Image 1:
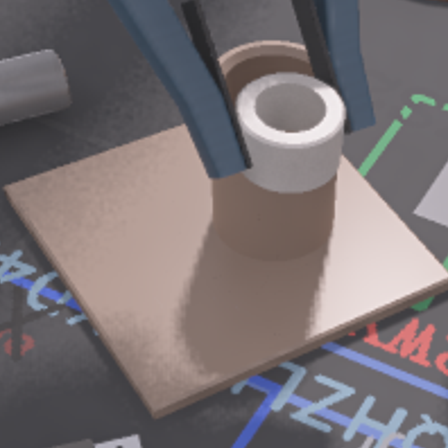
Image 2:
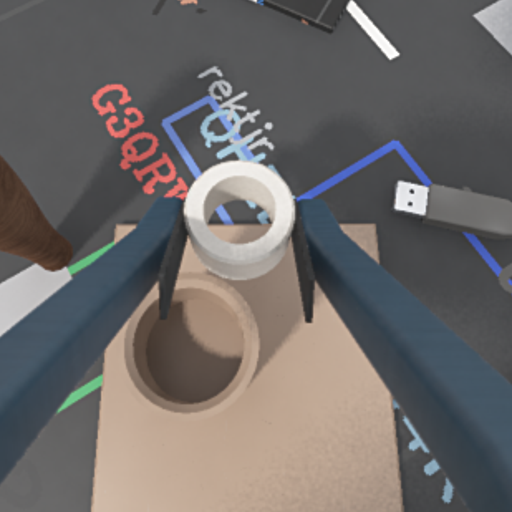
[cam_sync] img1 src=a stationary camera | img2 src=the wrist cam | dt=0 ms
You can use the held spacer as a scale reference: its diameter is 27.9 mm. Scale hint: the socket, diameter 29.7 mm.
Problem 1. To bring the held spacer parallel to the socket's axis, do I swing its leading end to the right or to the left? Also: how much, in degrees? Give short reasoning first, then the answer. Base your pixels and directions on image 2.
Leading end at (239, 230)
10 mm back along its center line: (239, 218)
If it were straight, that would be at (239, 219)
The difference has a component of 0.1 px to the right
At about 3.83 px/mm, that's 0.1 / 3.83 = 0.0 mm
Its tail end leans asin(0.0 / 10) = 0° that way
Final answer: 0°

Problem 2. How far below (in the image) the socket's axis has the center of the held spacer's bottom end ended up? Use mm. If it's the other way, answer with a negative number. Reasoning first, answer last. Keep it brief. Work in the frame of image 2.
Leading end at (239, 230), socket at (187, 343)
Gap along the axis ≈ 2.3 mm
Pushed straight in, it lands at (239, 232)
Its miss has a component of 110.3 px toward the top of the picture
Scale that way ≈ 3.7 px/mm
Offset = 110.3 / 3.7 = 29.8 mm
Final answer: -29.8

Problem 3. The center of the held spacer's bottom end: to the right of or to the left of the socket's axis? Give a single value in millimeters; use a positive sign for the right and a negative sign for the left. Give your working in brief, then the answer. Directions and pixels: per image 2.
Leading end at (239, 230), socket at (187, 343)
Gap along the axis ≈ 2.3 mm
Pushed straight in, it lands at (239, 232)
Its miss has a component of 50.7 px to the right
Scale that way ≈ 3.68 px/mm
Offset = 50.7 / 3.68 = 13.8 mm
Final answer: +13.8

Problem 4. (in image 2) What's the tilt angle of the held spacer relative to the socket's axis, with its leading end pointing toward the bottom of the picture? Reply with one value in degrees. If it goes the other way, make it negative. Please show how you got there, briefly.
Leading end at (239, 230)
10 mm back along its center line: (239, 218)
If it were straight, that would be at (239, 219)
The difference has a component of 1.8 px toward the top of the picture
At about 3.68 px/mm, that's 1.8 / 3.68 = 0.5 mm
Its tail end leans asin(0.5 / 10) = 3° that way, so its leading end points toward the bottom of the picture
Final answer: +3

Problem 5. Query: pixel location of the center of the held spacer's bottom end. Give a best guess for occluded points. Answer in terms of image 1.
(287, 154)

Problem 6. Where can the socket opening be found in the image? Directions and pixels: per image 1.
(275, 81)

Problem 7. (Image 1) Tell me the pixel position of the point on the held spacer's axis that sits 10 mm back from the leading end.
(289, 126)

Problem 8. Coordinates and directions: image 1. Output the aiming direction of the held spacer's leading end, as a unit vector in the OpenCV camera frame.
[-0.11, 0.61, 0.78]

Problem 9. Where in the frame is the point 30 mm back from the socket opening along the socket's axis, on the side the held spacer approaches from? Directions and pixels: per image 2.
(174, 331)

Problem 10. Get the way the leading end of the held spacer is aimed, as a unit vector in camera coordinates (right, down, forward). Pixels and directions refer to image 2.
[0.02, 0.42, 0.91]

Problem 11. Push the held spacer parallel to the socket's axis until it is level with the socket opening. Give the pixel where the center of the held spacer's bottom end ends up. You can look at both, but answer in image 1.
(287, 161)

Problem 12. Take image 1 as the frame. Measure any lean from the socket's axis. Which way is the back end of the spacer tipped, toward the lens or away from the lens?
Toward the lens

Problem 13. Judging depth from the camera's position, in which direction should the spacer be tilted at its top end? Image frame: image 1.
Away from the camera's position

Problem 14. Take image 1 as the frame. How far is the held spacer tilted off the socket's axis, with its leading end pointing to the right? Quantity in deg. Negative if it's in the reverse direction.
-1
